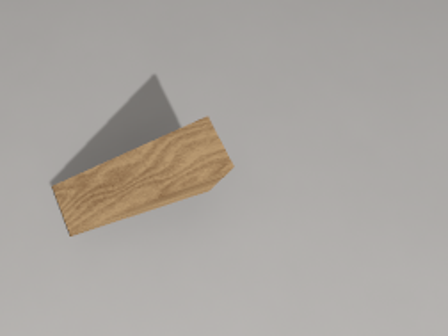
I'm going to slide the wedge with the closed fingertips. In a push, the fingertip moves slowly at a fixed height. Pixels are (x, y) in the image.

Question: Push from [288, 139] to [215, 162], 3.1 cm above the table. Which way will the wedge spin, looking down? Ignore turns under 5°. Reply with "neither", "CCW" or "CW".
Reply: neither
